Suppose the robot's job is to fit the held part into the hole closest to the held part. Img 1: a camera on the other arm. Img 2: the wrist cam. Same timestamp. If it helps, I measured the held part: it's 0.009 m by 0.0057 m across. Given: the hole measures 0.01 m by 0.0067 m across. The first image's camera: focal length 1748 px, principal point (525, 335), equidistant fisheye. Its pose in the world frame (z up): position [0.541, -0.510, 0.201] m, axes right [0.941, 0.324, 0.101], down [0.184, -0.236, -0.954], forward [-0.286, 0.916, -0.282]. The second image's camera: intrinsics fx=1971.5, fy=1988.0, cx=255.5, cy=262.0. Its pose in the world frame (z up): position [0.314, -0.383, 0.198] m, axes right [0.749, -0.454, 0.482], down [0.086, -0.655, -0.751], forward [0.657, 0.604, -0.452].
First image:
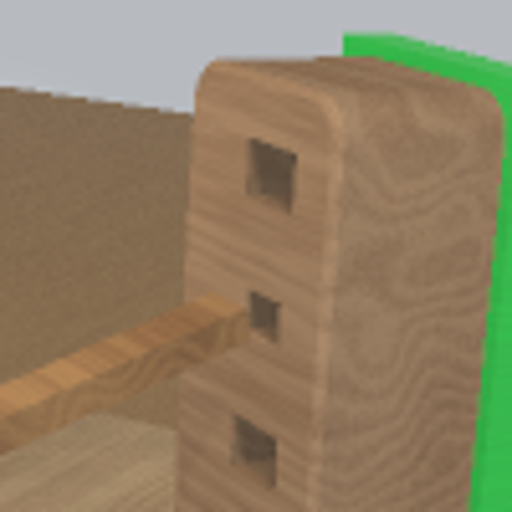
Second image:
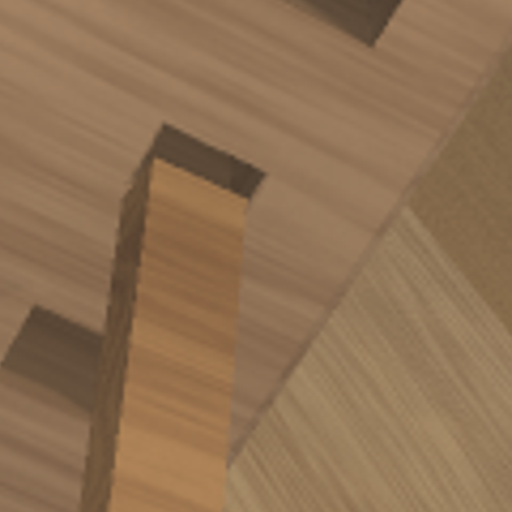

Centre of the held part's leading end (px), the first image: (231, 316)
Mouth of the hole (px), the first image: (261, 317)
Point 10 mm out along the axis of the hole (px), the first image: (206, 323)
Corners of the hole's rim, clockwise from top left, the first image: (246, 288), (279, 305), (276, 346), (244, 328)
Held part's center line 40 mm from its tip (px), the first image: (14, 414)
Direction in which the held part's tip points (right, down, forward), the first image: [0.71, -0.36, 0.60]
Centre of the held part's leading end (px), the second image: (184, 198)
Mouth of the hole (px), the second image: (197, 180)
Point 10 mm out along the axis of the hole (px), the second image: (193, 238)
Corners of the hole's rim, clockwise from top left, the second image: (163, 125), (265, 175), (229, 234), (128, 186)
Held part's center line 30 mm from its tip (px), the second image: (154, 479)
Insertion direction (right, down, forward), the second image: [0.01, -0.51, 0.86]
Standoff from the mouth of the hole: 5 mm
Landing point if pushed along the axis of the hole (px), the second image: (186, 172)
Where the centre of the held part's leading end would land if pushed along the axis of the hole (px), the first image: (257, 313)

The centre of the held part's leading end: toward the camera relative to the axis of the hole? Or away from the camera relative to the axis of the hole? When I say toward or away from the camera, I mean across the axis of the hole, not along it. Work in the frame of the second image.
Toward

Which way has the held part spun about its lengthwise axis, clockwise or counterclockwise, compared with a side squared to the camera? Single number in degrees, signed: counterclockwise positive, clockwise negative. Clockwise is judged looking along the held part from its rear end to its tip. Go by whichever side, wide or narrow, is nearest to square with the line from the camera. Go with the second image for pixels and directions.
-24

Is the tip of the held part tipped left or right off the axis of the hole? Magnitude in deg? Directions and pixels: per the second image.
Right, 1 deg

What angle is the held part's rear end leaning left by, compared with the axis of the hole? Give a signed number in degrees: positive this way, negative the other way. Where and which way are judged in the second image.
1

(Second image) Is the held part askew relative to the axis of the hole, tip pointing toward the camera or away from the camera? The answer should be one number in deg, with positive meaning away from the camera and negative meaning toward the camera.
-15

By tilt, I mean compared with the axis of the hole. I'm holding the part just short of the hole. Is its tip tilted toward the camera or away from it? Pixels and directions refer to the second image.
Toward the camera.

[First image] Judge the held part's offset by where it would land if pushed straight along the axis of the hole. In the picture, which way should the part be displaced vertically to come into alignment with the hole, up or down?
Down
